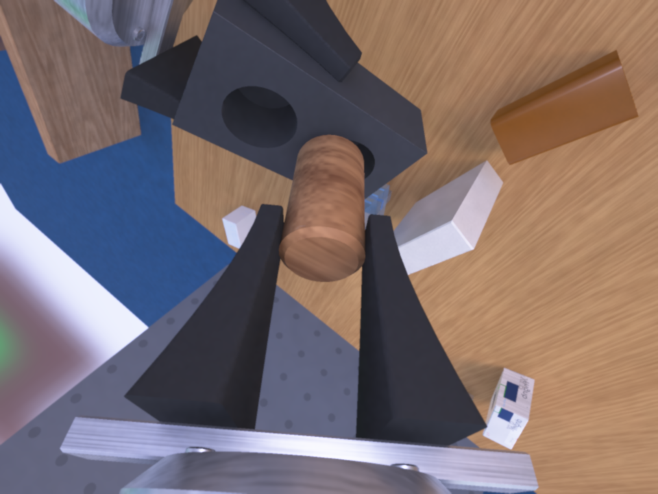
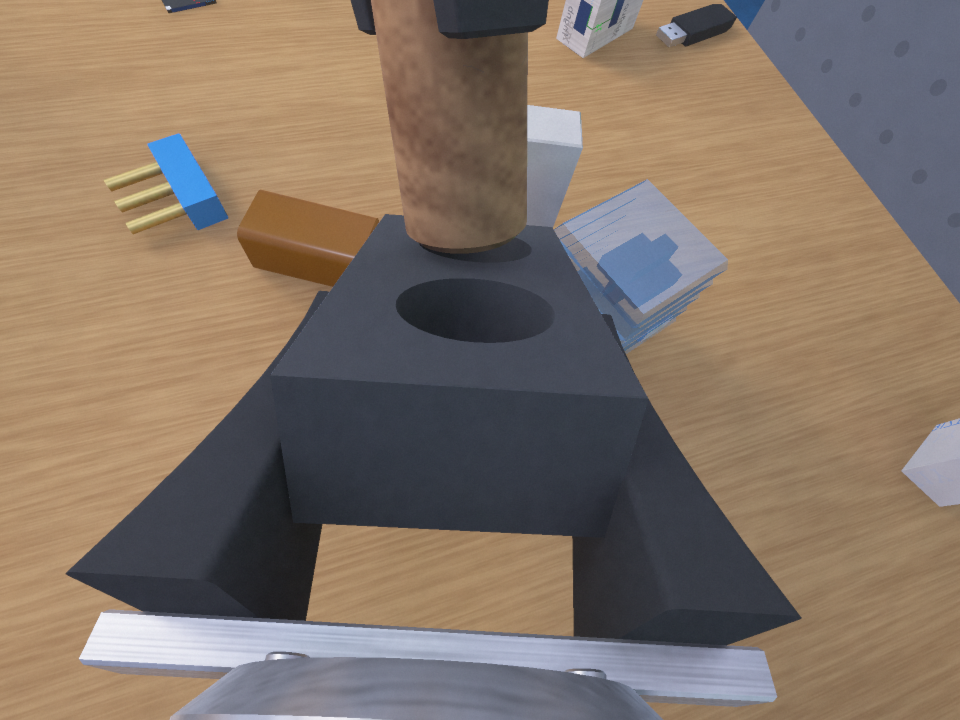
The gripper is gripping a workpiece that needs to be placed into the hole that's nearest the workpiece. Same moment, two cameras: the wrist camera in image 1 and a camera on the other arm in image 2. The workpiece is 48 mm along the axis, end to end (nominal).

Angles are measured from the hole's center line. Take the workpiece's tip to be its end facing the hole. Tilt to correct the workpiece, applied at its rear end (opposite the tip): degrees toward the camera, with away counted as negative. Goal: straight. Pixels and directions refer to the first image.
-11°
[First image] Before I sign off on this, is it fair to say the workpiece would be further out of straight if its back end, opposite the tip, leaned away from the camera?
No
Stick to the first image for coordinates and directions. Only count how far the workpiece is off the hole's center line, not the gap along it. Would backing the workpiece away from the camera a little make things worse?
No
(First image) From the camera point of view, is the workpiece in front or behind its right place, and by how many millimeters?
In front, 6.1 mm
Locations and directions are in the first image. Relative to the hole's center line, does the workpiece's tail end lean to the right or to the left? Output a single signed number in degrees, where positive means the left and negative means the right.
2
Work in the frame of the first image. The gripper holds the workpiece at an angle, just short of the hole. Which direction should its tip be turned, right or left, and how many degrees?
Left, 2 degrees
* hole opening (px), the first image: (342, 164)
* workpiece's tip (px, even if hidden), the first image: (330, 161)
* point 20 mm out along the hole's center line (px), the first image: (341, 203)
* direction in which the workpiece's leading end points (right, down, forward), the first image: [0.06, -0.77, 0.64]
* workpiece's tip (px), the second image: (466, 232)
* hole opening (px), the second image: (475, 244)
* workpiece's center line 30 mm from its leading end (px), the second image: (455, 71)
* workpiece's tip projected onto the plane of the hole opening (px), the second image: (465, 252)
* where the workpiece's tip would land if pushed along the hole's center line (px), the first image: (330, 153)
